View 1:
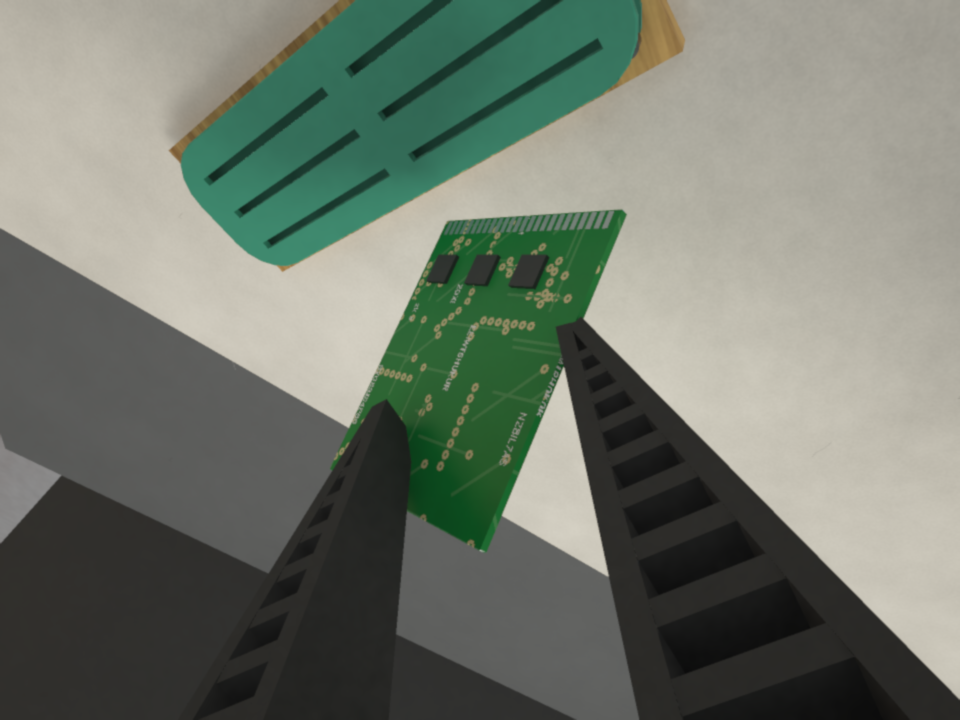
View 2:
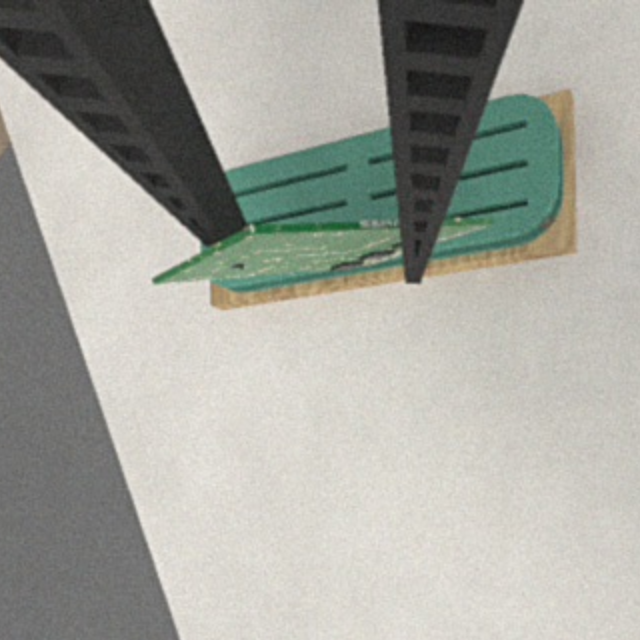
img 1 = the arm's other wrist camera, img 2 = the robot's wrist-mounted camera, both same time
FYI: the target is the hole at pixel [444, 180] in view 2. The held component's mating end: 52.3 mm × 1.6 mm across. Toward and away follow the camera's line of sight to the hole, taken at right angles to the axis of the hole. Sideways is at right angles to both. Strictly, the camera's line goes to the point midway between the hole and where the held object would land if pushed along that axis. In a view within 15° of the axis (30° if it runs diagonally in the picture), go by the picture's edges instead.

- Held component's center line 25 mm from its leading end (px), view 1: [476, 323]
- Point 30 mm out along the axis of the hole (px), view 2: [399, 126]
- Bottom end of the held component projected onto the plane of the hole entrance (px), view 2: [454, 272]
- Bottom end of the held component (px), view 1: [524, 217]
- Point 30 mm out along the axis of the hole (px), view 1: [415, 120]
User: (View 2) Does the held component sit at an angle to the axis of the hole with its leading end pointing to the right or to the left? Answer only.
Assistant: Right
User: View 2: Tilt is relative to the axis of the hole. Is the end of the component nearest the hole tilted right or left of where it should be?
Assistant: right
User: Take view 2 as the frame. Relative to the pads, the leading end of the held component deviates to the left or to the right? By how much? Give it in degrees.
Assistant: Right, 44.8°
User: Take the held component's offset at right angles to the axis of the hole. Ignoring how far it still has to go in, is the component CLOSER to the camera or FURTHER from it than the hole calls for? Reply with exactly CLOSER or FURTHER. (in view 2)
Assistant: CLOSER
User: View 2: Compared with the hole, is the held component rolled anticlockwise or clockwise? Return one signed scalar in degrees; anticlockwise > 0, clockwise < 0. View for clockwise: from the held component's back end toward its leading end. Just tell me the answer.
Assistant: -1.5
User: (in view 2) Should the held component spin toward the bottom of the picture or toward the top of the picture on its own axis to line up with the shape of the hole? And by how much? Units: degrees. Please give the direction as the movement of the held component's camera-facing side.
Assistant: Up, 1.5°
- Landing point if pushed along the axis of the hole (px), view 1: [547, 165]
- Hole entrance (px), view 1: [465, 59]
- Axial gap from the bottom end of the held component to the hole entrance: 22 mm
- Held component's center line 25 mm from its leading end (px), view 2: [348, 249]
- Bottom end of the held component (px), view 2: [423, 244]
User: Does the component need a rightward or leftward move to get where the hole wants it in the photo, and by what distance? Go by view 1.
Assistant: Leftward, 28 mm
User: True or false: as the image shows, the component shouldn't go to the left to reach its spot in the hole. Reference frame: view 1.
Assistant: False
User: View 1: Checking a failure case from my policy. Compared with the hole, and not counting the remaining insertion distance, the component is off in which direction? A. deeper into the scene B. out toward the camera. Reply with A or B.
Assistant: A
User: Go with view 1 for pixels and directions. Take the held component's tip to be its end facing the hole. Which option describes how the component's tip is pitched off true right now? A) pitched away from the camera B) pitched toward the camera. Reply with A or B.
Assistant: B
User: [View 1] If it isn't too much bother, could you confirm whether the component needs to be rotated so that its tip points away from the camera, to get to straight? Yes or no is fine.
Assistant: Yes
